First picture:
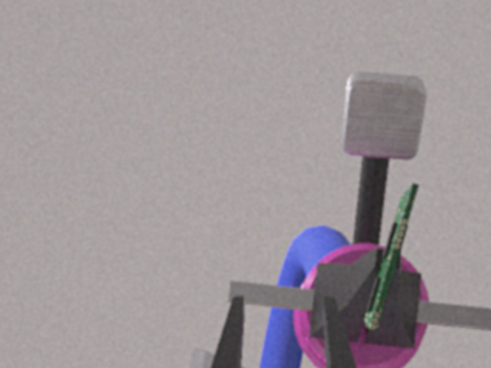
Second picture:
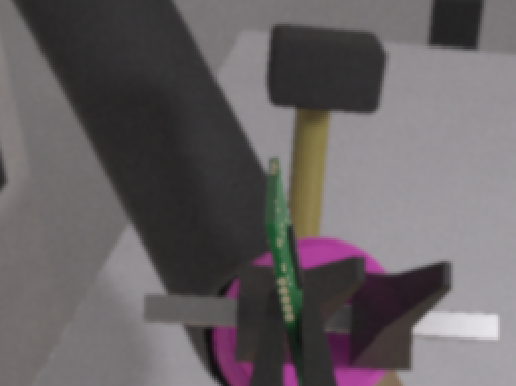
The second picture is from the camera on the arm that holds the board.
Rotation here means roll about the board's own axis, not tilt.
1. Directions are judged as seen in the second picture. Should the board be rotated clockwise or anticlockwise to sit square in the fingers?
Clockwise
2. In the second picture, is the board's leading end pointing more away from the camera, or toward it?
Away
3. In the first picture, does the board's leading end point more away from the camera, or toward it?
Toward
